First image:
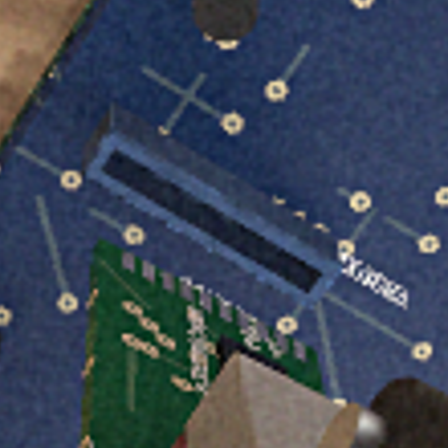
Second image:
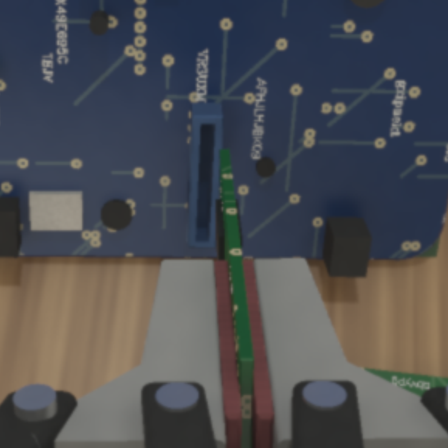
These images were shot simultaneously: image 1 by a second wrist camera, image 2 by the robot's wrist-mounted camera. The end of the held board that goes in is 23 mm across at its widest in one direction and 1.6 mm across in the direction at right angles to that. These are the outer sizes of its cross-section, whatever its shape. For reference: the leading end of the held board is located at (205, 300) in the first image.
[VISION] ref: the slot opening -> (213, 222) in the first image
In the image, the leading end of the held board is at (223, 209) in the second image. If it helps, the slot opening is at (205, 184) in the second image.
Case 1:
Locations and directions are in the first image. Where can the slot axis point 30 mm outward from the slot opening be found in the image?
(217, 371)
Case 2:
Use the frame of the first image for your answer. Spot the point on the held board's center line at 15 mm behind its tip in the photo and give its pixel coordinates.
(211, 375)
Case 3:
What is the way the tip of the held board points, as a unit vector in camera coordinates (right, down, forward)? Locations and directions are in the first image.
[0.01, -0.48, 0.88]
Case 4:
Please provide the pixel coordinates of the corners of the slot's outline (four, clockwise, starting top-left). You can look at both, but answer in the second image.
(200, 123), (215, 124), (209, 242), (195, 242)
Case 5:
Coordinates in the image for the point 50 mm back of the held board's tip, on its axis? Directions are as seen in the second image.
(239, 379)
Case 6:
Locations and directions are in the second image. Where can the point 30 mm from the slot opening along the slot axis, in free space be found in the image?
(215, 264)
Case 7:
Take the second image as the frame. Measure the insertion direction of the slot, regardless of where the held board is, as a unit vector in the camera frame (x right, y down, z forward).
[-0.03, -0.48, 0.88]
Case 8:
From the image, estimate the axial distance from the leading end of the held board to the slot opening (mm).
11.8 mm
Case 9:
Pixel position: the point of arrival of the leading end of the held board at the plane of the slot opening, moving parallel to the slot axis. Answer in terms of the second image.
(219, 181)
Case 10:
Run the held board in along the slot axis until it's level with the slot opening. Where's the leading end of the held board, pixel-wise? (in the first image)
(204, 246)
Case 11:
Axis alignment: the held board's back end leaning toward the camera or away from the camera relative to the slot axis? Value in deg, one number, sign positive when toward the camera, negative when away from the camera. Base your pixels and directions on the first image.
1
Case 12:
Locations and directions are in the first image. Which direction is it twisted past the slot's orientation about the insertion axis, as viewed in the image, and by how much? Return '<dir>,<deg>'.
counterclockwise,3
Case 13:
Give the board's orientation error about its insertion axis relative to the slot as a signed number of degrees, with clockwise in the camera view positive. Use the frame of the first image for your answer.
-3°
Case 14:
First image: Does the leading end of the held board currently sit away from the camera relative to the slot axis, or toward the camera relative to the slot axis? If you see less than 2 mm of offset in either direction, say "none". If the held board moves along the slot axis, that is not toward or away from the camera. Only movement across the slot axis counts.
Away
